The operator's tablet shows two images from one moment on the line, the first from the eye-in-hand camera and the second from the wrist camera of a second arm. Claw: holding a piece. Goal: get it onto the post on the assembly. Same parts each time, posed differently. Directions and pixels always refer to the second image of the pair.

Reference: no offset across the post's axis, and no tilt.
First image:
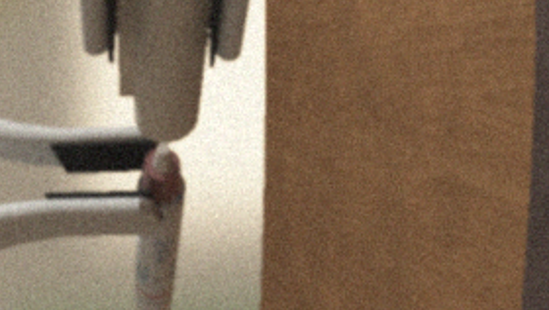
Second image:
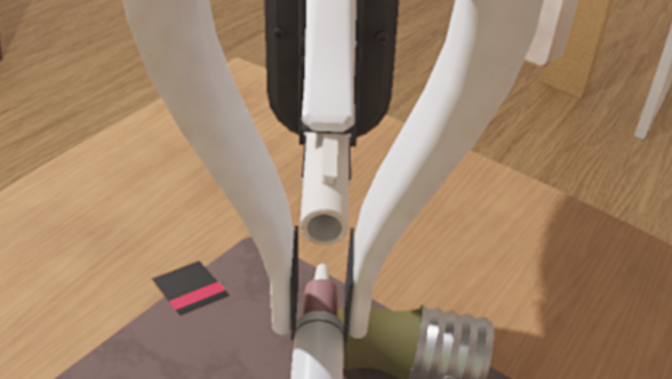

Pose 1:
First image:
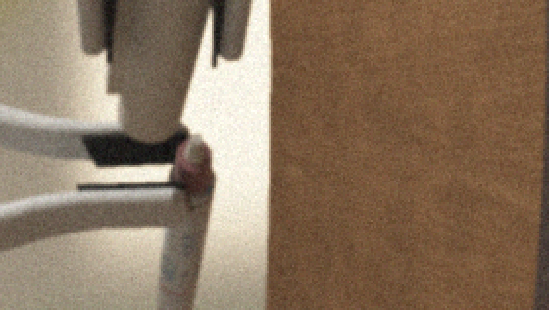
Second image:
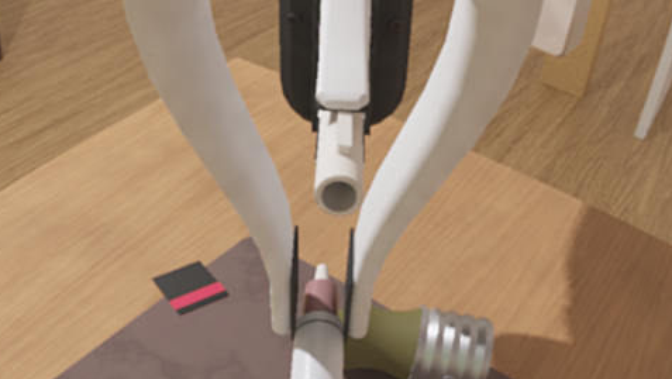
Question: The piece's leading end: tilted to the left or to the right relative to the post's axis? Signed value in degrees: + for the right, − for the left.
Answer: -0.7
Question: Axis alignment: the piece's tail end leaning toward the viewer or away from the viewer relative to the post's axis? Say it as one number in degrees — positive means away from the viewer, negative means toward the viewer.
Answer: 4.6
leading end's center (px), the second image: (339,196)
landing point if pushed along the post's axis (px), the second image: (338,238)

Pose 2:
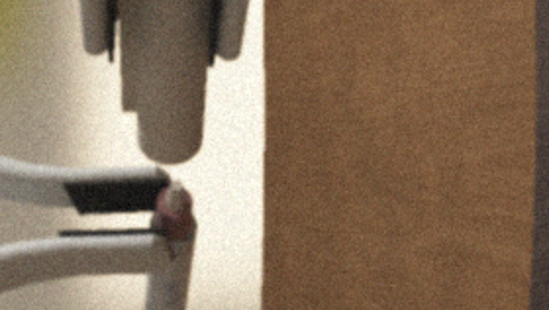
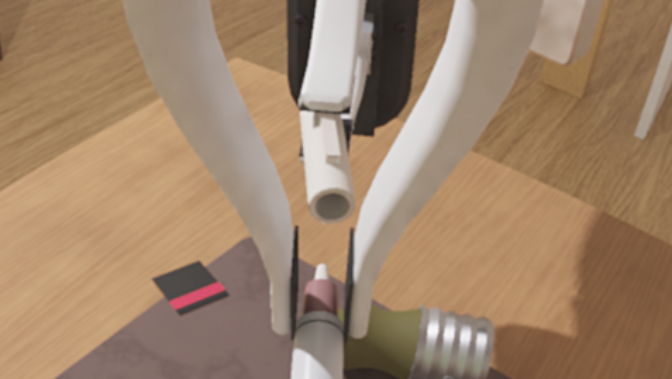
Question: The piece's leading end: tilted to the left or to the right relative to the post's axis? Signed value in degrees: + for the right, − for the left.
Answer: 5.6
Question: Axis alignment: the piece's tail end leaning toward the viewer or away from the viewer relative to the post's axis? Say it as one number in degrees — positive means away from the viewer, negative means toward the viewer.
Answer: -1.3
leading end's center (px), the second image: (332,206)
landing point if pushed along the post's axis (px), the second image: (330,261)

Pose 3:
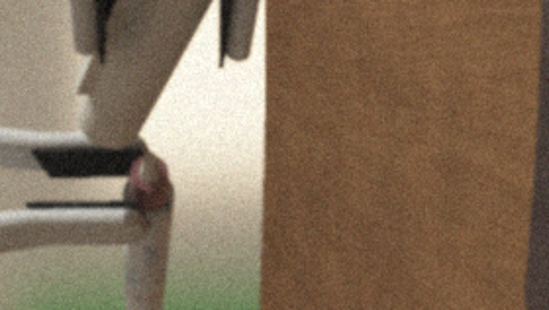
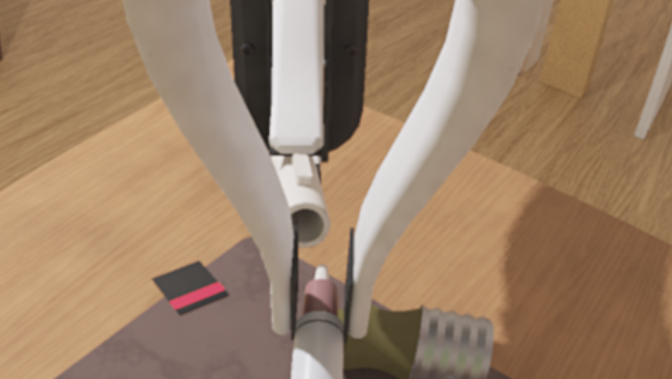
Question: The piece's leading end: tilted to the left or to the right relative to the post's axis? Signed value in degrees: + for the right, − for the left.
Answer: 6.4
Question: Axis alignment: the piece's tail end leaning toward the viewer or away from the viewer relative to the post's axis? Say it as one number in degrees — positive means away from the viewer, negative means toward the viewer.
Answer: 15.4
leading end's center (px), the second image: (304,225)
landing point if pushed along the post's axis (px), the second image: (303,242)
